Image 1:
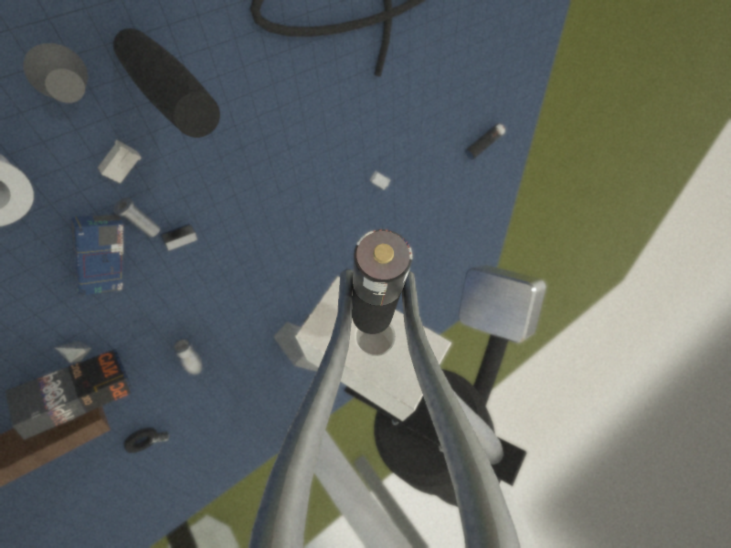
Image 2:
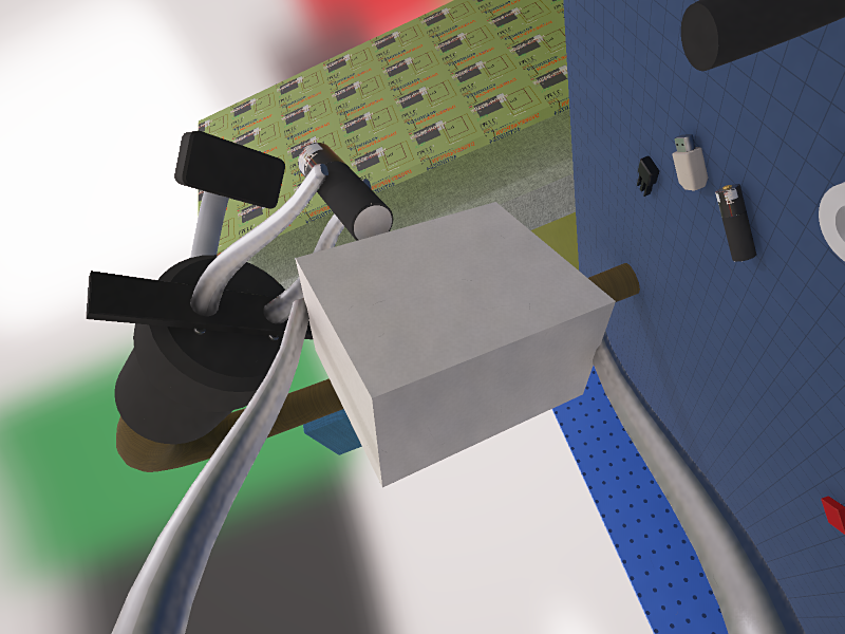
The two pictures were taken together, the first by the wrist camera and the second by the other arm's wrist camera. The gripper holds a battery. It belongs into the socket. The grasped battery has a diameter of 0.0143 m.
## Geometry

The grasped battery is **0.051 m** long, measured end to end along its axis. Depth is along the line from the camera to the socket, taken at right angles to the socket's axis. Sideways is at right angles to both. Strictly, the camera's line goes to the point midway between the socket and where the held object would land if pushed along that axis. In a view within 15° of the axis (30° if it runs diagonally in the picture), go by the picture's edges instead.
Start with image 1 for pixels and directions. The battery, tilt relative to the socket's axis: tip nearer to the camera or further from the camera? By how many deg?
Further, 1 degree
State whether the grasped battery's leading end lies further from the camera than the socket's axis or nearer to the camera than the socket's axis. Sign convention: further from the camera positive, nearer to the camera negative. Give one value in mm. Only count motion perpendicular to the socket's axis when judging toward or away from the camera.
0.3
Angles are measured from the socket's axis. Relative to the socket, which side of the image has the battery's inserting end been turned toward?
Left
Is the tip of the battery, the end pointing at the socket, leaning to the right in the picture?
No
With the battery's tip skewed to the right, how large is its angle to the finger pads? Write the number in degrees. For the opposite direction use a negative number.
-1
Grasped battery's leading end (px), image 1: [372, 314]
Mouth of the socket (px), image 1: [374, 335]
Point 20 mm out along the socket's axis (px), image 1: [376, 321]
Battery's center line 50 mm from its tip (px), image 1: [383, 254]
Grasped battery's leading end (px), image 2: [373, 224]
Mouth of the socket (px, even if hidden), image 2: [404, 271]
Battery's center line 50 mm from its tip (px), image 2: [316, 161]
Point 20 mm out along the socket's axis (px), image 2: [375, 234]
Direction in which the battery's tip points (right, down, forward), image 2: [0.49, 0.60, -0.64]
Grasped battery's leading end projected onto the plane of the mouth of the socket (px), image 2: [410, 271]
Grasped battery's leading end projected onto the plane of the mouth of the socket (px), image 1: [370, 334]
